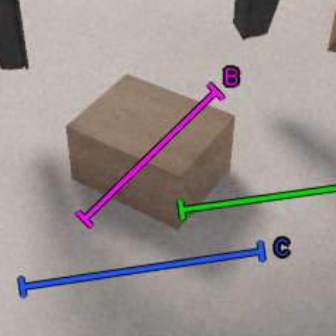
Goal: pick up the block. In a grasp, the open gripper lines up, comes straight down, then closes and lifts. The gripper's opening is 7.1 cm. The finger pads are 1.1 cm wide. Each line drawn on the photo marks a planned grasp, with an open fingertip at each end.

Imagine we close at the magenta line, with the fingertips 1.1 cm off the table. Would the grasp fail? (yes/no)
no
